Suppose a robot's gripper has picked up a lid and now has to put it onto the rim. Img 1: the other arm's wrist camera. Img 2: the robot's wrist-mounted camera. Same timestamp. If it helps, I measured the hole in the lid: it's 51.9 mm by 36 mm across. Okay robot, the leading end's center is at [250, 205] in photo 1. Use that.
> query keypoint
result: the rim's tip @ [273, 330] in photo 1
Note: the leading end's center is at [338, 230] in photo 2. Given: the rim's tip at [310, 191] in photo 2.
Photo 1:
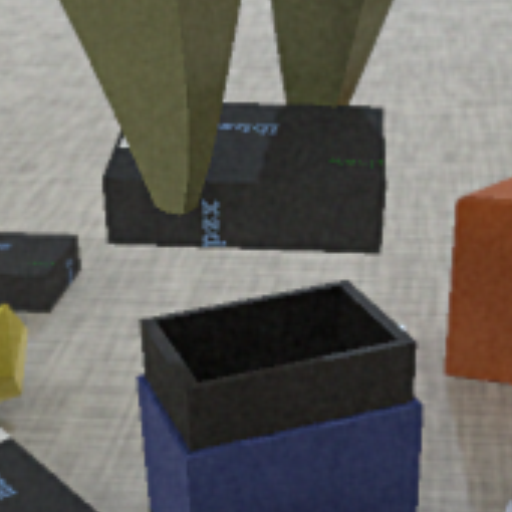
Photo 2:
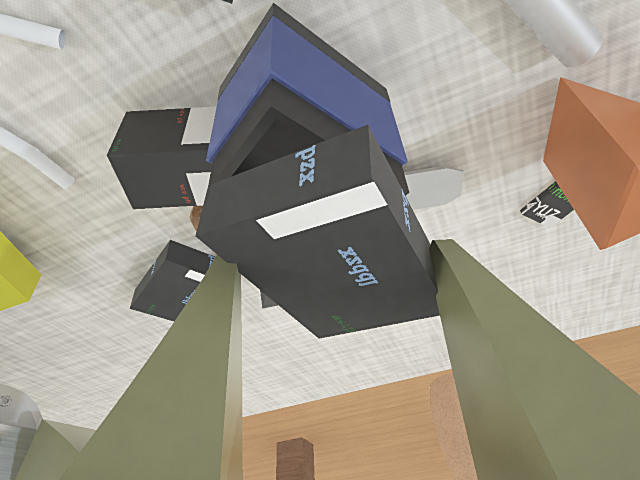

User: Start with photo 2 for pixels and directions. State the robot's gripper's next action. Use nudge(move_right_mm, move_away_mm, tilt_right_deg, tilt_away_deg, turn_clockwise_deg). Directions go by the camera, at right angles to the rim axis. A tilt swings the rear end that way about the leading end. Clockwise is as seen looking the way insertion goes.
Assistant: nudge(-6.8, 8.4, 5, -5, -25)
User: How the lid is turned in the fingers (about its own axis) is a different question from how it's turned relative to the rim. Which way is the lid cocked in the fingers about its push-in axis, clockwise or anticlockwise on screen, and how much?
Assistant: anticlockwise, 29°
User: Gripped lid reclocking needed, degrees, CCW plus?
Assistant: -29°
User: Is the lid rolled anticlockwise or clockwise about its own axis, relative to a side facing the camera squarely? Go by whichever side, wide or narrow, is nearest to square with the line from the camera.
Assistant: Anticlockwise
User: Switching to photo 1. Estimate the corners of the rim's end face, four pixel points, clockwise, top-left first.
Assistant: [139, 319], [347, 279], [416, 341], [186, 390]
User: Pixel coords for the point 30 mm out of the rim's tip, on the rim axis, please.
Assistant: [270, 195]
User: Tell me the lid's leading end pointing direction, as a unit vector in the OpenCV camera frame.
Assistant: [0.01, 0.77, 0.63]
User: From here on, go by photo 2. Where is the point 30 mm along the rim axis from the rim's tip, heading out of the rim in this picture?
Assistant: [314, 270]
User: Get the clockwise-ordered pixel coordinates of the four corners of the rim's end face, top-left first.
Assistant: [270, 106], [409, 192], [338, 252], [207, 191]
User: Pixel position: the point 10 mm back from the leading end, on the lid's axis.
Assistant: [338, 263]
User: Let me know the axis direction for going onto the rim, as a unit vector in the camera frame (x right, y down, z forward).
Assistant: [-0.06, -0.74, 0.67]
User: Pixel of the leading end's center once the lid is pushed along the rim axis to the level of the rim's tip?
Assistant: [331, 168]
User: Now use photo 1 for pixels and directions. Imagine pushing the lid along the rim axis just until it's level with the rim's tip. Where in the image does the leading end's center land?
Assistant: [254, 310]
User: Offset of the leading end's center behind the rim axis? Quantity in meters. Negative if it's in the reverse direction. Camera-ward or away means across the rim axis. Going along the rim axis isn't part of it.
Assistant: 0.0099
